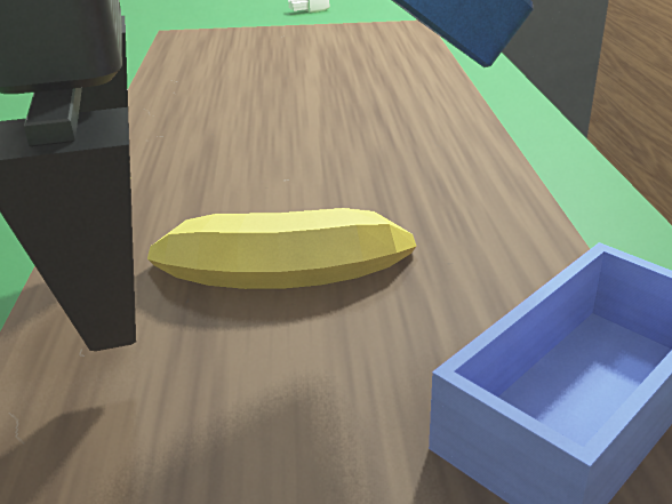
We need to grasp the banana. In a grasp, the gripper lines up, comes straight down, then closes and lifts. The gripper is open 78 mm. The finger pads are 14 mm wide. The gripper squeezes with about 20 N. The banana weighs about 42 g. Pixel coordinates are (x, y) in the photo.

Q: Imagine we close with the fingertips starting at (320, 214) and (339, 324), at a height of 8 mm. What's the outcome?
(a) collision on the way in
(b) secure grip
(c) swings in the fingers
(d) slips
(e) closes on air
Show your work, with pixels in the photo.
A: Way in: clear.
The fingers overlap it by 17 mm from their tips.
Width at the pads: 29 mm
Once gripped, the pads press on it head-on.
Weight: about 42 g
Center of mass: (281, 248), 16 mm horizontally from the middle of where it's gripped
The pads can hold that.
Answer: b
